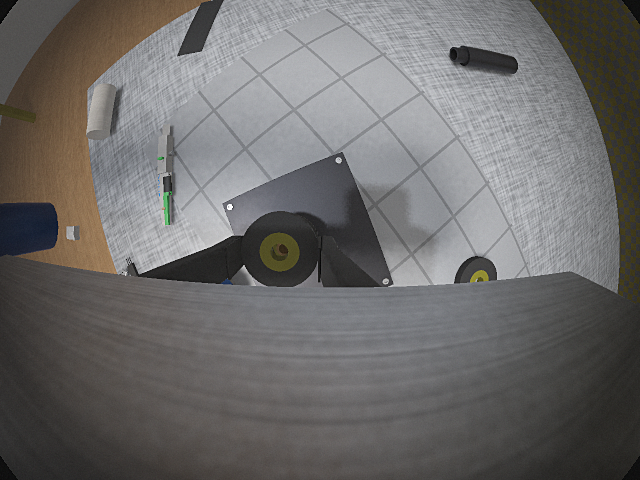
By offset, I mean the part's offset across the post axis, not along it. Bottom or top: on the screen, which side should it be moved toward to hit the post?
bottom
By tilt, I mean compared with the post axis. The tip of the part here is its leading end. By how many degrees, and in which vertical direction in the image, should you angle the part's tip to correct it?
7.3° down
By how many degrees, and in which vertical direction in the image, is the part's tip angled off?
7.3° up
